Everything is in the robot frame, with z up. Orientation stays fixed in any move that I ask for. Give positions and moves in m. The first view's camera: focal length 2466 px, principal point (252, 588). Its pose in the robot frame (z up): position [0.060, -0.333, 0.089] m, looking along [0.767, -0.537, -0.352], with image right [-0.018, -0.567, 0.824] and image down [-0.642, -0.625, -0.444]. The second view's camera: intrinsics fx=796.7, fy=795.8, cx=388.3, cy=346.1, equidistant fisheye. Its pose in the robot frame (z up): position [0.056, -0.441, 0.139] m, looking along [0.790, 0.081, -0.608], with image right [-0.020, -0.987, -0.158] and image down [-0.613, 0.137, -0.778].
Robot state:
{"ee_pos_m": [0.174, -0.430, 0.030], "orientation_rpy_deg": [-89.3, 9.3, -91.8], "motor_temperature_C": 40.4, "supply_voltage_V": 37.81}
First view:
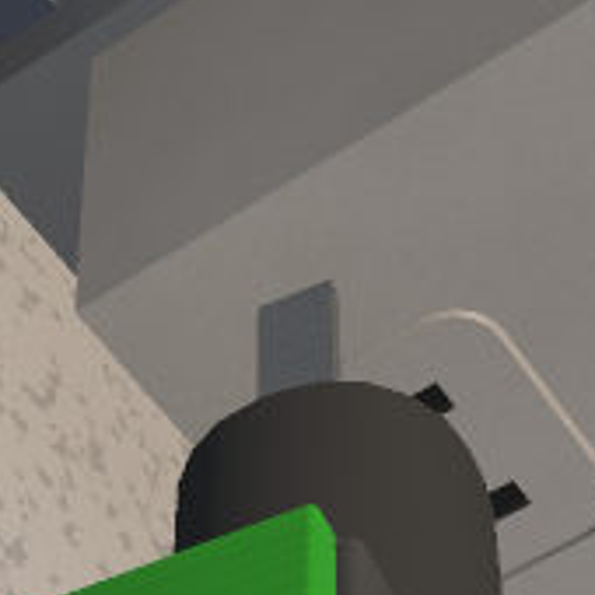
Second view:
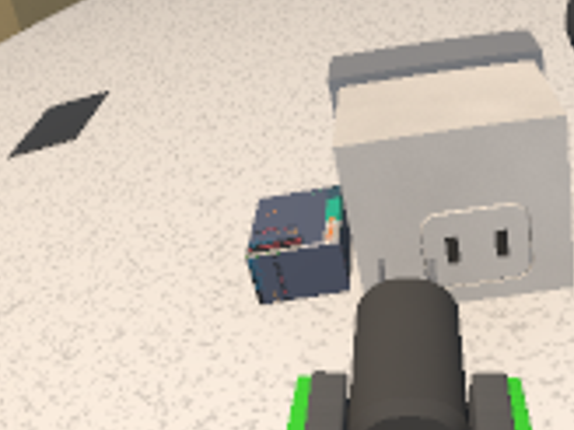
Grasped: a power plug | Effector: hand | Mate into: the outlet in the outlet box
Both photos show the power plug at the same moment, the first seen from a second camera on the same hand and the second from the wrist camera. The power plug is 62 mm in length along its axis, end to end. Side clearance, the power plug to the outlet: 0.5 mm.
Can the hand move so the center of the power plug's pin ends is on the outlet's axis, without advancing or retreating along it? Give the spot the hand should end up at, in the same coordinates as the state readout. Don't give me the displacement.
[0.174, -0.448, 0.030]
